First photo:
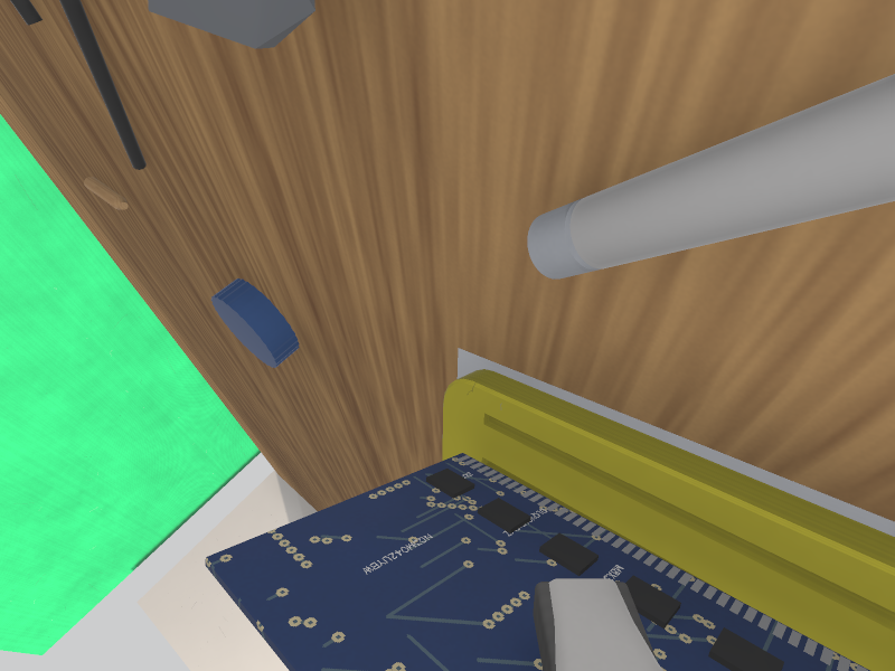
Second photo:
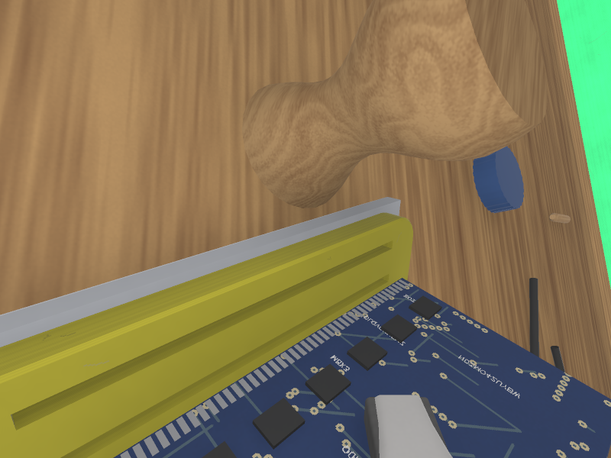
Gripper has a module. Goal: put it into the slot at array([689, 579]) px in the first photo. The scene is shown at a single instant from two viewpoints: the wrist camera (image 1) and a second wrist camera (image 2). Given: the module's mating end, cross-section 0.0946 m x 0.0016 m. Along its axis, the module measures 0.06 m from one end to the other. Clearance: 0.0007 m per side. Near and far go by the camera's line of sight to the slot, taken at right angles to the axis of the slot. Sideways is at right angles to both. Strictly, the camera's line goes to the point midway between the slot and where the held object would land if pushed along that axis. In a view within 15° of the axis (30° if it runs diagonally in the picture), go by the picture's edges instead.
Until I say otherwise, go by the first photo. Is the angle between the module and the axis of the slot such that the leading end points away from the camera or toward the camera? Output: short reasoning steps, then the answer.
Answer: If it were straight, the module would be seen about 44° from end-on
It's seen about 35° from end-on
Its rear end leans 44 - 35 = 9° toward the camera, so its leading end points away from the camera
Answer: away

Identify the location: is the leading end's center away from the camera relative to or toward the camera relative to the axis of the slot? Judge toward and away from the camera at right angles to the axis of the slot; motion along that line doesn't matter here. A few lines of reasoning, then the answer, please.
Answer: The first photo: leading end at [661, 562], slot at [689, 579]
The second photo: leading end at [296, 345], slot at [276, 341]
Let g be the gap along the axis, d the offset away from the first photo's camera, and s the offset to the right in the first photo
s ≈ -4.9 mm
In the first photo it looks 0.6 mm out along the axis: 0.69 g + 0.73 d + 0.02 s = 0.6
In the second photo it looks 4.5 mm out along the axis: 0.79 g - 0.36 d - 0.49 s = 4.5
Solving: g = 2.2 mm, d = -1.1 mm
Answer: toward

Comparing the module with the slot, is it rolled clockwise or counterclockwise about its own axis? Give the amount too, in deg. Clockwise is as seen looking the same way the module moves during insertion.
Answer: 1° counterclockwise

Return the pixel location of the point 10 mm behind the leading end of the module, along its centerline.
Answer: [638, 588]

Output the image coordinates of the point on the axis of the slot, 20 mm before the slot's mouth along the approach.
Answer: [638, 655]

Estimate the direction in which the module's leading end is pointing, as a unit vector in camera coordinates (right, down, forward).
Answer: [0.68, -0.11, 0.72]

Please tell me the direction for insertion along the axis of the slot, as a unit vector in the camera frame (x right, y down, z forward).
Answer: [0.70, -0.27, 0.67]

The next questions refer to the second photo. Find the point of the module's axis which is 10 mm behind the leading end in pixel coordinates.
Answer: [325, 371]

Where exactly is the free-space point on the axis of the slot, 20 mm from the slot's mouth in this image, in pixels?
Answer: [340, 388]

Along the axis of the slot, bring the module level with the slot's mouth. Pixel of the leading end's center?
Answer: [290, 341]

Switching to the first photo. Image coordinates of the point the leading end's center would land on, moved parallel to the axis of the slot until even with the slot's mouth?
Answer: [666, 556]

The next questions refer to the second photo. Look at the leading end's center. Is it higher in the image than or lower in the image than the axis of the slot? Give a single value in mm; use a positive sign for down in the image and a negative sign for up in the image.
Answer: -2.0

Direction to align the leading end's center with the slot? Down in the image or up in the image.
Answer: down
